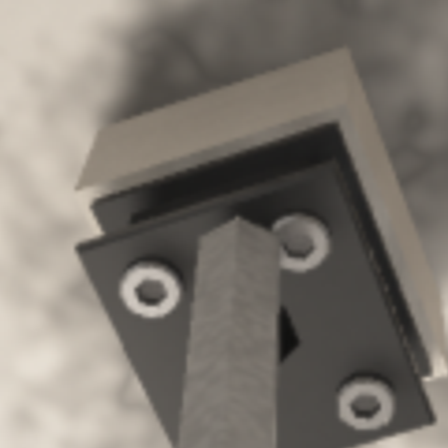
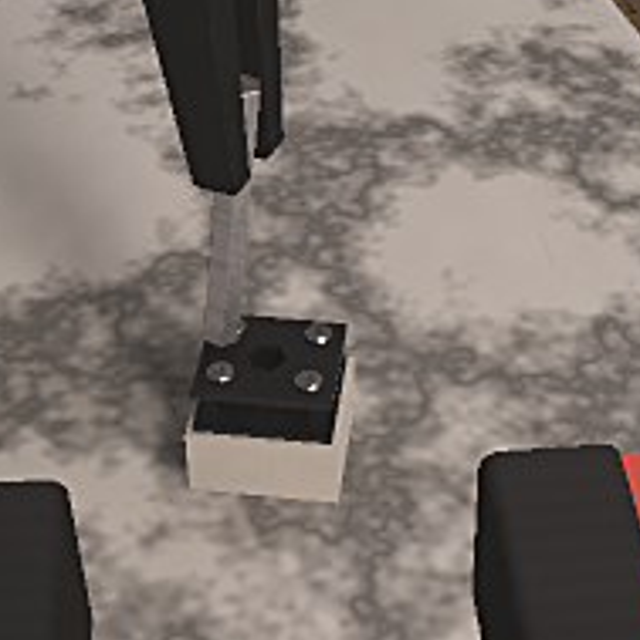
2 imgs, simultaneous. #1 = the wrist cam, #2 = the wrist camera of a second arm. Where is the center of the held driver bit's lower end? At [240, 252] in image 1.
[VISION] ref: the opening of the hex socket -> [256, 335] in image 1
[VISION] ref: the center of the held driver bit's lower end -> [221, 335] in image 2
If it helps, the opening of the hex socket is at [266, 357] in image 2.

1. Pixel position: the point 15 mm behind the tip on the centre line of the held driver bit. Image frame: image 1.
[234, 349]

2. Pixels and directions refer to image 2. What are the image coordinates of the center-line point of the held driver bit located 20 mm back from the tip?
[226, 262]

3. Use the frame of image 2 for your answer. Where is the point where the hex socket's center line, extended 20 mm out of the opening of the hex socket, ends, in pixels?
[263, 283]

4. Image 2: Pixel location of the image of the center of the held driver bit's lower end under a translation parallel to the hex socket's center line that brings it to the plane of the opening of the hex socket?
[221, 345]

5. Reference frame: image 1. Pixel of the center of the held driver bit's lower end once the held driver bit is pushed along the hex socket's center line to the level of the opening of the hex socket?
[242, 239]

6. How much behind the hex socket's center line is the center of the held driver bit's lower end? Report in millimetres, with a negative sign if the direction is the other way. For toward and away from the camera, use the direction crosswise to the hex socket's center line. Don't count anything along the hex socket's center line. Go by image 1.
-9.9

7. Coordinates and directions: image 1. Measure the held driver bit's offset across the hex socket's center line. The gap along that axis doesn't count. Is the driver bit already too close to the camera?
Yes

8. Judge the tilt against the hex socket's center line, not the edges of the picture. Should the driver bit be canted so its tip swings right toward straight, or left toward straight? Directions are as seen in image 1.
Right

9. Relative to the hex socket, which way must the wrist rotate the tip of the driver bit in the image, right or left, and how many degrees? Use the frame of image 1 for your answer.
Right, 2 degrees

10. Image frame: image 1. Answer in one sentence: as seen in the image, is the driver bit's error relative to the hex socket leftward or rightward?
Its error is leftward.

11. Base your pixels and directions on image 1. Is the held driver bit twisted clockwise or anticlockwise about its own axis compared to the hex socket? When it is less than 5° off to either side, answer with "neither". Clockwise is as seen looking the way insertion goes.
Clockwise

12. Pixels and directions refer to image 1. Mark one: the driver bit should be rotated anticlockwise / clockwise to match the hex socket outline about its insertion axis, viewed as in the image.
anticlockwise

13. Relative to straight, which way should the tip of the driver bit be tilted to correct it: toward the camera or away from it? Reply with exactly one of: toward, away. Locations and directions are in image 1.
away

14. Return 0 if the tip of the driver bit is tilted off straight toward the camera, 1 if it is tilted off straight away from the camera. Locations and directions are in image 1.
0

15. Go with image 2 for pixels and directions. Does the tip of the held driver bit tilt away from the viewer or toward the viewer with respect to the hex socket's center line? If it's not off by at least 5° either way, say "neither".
neither
